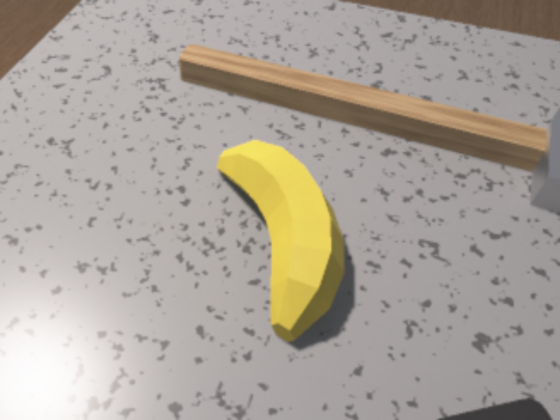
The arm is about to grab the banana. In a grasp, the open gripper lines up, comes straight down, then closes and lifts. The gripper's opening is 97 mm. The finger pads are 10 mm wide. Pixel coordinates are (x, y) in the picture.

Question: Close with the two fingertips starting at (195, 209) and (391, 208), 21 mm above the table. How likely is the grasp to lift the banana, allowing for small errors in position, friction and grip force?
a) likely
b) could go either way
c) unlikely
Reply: b
